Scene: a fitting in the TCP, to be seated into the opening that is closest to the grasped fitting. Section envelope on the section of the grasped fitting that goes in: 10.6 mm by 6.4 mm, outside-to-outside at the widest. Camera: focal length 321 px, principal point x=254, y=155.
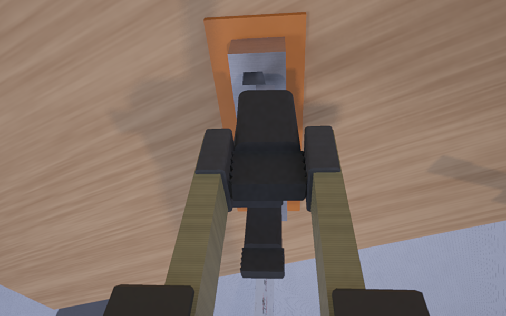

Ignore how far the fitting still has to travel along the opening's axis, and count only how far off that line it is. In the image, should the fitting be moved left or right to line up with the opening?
Left
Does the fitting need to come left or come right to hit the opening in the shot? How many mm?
Left, 6 mm
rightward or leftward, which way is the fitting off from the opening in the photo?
rightward
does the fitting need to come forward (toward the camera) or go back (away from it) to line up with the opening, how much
forward, 2 mm
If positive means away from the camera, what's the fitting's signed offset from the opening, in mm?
+2 mm
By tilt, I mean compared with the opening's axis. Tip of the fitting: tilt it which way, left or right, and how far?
3° to the right
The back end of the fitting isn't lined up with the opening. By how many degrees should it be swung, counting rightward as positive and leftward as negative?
-3°
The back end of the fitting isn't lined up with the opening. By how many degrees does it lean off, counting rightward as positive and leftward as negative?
+3°
